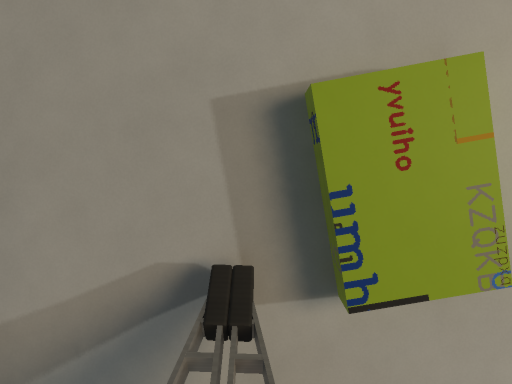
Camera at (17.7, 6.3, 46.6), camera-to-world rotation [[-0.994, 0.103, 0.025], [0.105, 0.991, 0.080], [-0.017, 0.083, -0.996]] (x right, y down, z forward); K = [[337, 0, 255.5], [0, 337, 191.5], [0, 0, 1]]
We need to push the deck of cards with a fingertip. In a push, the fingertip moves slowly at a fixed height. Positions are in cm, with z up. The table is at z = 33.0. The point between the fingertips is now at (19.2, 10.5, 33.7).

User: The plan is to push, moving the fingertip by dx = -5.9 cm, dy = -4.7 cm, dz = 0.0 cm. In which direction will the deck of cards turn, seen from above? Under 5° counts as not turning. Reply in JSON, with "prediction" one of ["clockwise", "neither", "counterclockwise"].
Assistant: {"prediction": "clockwise"}
